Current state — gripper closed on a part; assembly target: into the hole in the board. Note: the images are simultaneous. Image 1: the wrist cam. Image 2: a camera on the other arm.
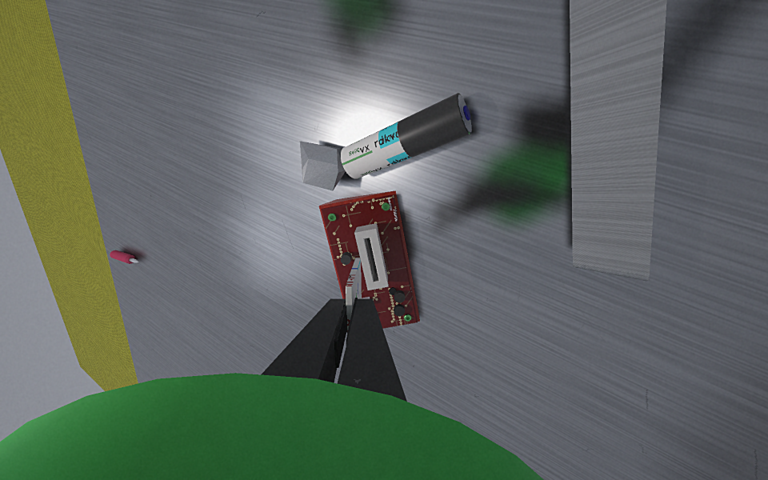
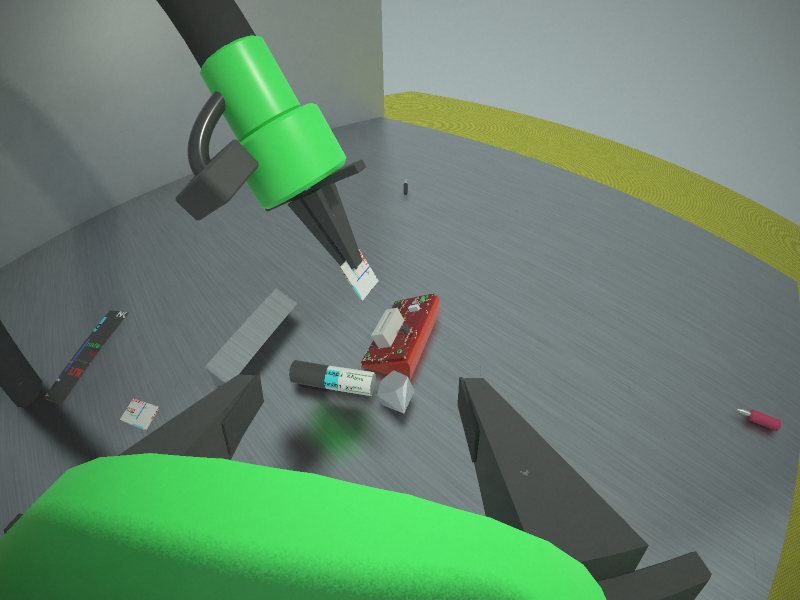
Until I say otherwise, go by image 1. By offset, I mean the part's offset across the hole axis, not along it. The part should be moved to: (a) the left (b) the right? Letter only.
b
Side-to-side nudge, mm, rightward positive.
4.3 mm
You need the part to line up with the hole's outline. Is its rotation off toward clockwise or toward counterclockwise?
It's off toward clockwise.
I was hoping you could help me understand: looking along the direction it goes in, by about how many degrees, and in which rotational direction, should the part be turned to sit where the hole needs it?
11° counterclockwise
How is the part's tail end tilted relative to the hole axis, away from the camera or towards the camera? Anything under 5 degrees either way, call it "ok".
ok
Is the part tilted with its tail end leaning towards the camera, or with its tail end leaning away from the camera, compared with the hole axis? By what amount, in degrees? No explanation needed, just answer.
towards, 2 degrees
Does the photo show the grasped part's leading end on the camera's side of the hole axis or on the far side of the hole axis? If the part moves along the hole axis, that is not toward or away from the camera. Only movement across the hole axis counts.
far side
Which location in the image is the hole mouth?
(371, 260)
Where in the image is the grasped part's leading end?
(358, 284)
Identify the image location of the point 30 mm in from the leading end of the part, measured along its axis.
(350, 317)
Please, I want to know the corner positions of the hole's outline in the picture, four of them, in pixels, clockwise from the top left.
(364, 239), (369, 238), (379, 281), (373, 281)
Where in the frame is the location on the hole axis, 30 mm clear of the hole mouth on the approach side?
(368, 282)
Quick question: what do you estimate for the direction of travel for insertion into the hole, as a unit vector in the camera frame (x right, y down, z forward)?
[0.00, -0.26, 0.97]
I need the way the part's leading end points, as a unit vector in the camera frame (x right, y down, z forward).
[0.01, -0.22, 0.98]
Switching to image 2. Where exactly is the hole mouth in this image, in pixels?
(384, 321)
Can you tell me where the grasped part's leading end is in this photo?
(370, 290)
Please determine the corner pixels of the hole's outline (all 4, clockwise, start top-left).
(388, 312), (391, 311), (380, 331), (377, 331)
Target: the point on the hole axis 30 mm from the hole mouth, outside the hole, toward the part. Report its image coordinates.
(366, 292)
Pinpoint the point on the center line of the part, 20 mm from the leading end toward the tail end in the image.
(357, 270)
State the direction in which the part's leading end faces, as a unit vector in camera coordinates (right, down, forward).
[0.46, 0.75, 0.47]
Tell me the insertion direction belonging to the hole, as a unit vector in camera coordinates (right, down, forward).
[0.44, 0.78, 0.44]
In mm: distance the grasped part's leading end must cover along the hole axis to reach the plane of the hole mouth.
31.2 mm
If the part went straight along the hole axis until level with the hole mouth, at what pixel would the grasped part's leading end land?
(388, 321)
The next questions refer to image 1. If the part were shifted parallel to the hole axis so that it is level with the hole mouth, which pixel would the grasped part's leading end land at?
(363, 260)
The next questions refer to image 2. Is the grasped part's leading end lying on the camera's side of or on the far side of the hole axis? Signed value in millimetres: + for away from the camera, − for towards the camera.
-3.3
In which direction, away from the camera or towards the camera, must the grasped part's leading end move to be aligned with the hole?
away
